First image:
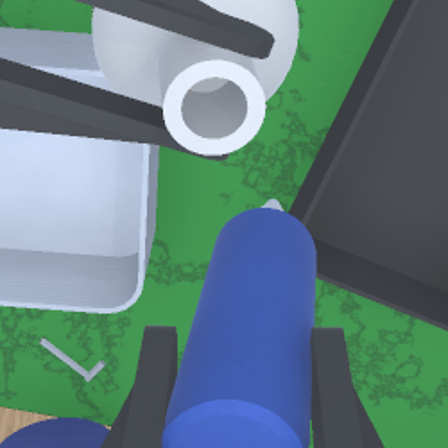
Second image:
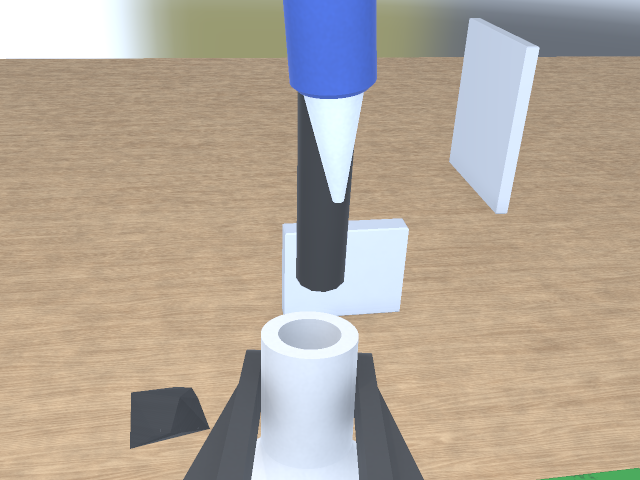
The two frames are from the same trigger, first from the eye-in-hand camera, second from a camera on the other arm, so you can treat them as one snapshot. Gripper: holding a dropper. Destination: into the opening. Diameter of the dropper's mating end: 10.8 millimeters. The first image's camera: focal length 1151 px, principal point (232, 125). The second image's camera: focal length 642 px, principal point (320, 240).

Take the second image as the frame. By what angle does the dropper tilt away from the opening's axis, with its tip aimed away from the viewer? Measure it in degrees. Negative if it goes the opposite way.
13

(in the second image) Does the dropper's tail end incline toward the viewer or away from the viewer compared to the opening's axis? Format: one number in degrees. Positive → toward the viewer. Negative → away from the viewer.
13

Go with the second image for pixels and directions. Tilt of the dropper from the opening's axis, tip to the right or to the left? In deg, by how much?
right, 5 deg

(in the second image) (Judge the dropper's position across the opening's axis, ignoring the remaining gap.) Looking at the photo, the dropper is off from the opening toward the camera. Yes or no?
No

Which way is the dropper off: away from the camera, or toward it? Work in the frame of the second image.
away

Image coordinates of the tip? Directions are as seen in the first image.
(273, 205)

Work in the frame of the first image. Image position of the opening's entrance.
(214, 108)

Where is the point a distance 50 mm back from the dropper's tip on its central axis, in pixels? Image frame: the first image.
(252, 334)

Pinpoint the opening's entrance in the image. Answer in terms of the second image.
(309, 333)

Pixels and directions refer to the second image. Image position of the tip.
(338, 200)

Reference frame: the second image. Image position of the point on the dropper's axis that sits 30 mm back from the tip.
(331, 40)

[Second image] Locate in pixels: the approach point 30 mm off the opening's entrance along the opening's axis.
(314, 177)

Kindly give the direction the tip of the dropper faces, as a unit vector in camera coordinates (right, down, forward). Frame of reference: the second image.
[0.05, 0.83, 0.55]

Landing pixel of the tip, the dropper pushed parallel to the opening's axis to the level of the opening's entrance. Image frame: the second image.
(333, 311)

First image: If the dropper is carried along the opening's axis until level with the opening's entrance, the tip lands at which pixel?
(255, 146)

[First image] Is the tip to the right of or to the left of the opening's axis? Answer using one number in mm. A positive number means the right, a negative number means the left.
5

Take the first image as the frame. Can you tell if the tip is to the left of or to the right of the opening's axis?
right
